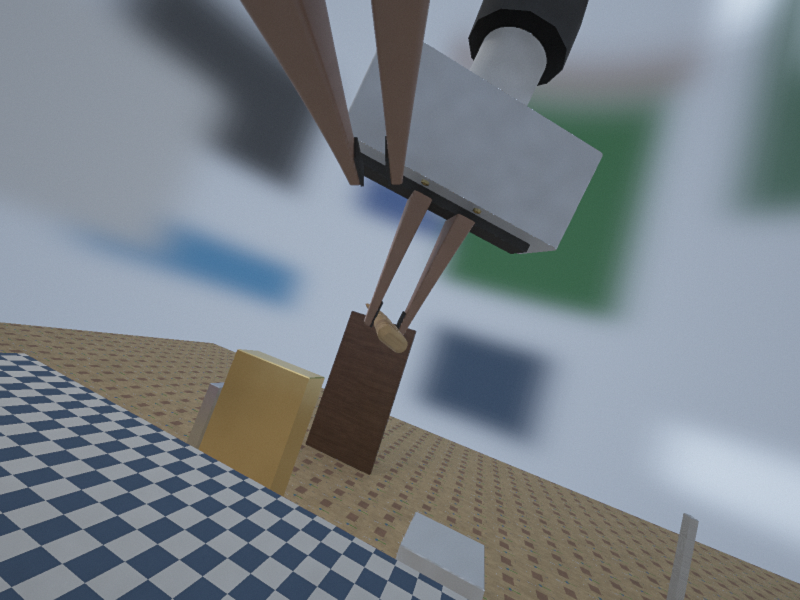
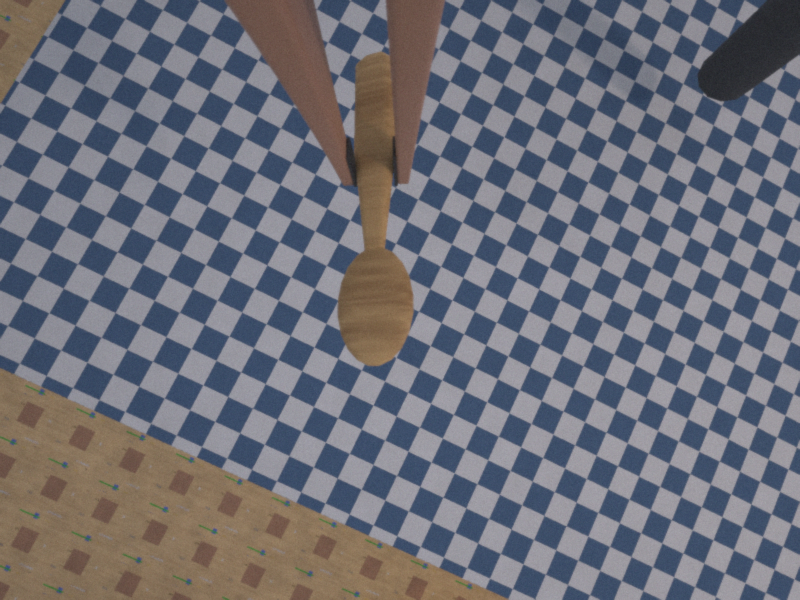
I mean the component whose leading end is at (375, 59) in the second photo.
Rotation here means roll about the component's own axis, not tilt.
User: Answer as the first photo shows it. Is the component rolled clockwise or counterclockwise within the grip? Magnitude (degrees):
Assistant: 13.8° clockwise

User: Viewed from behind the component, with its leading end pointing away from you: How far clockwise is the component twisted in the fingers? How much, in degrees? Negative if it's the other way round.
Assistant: -13.8

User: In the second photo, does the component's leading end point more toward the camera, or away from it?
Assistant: away

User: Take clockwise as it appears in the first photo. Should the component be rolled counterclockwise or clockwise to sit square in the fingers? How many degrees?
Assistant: 13.8° counterclockwise
